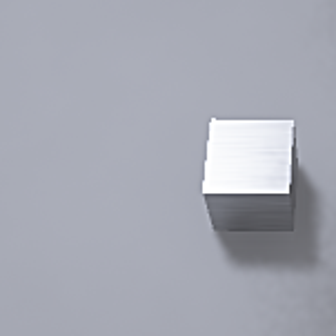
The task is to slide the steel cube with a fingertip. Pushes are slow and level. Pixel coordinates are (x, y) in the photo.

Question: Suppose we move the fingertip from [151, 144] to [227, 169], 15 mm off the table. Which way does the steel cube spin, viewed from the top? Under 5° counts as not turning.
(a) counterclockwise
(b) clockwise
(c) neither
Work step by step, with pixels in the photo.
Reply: In the photo, it goes mostly right.
The center of mass is at [253, 176].
The push's line passes through the center of mass.
Pushing right, through the center of mass, slides it with almost no turn.
Answer: c
